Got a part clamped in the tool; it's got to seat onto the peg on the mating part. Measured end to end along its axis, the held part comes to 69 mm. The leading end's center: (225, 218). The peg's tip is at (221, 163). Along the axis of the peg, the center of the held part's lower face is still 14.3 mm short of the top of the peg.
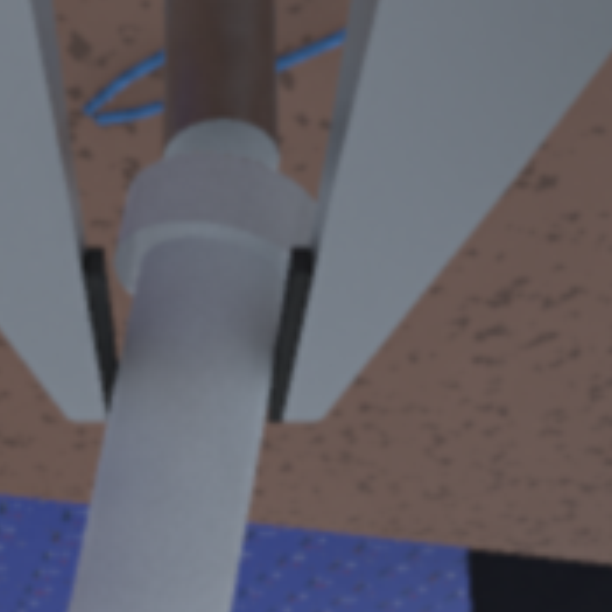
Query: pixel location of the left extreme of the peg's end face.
(163, 164)
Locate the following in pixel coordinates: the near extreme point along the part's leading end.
(223, 152)
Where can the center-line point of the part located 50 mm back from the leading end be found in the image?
(163, 540)
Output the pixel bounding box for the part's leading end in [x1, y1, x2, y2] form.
[127, 151, 323, 273]
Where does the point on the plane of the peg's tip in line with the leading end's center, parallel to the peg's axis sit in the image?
(224, 135)
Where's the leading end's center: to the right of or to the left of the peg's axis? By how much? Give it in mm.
Right, 1 mm
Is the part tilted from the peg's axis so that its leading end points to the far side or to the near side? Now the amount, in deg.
Near side, 3.8°
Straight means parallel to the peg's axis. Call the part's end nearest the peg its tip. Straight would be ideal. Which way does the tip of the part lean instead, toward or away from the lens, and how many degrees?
Toward the lens, 3.8°
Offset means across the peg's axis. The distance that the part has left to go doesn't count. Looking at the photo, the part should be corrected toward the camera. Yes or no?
No
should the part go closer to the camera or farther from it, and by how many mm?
farther from the camera, 6 mm
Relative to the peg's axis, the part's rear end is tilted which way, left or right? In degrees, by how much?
Left, 10.5°
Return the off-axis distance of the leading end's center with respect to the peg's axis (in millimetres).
6 mm
